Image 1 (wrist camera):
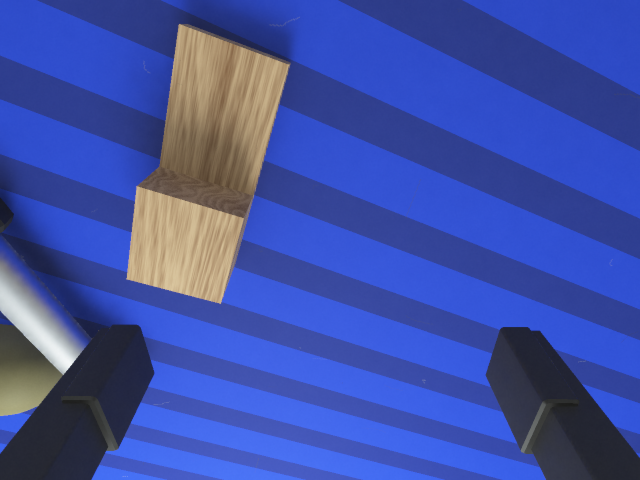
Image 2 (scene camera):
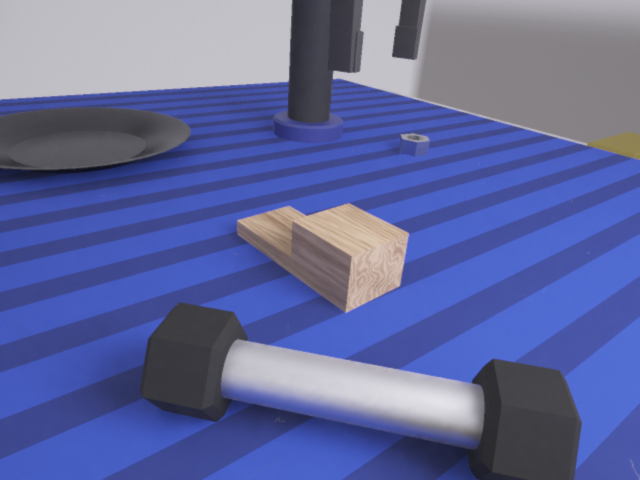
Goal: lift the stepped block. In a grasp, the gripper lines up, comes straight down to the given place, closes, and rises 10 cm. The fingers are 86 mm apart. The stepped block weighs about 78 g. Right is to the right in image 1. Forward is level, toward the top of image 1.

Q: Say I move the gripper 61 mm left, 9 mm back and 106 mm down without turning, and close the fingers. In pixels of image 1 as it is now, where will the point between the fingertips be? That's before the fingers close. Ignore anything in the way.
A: (200, 206)

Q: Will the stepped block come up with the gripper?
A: Yes.

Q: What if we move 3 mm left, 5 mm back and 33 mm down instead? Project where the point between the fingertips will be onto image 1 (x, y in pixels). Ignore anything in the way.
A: (311, 287)

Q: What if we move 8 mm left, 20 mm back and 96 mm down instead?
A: (304, 235)

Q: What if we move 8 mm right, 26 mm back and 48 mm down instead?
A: (340, 307)

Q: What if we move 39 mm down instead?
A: (320, 265)

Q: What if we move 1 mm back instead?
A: (320, 352)

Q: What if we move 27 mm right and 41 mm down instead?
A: (398, 261)

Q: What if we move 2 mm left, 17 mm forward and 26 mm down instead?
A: (313, 240)

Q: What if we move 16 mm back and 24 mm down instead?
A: (320, 331)
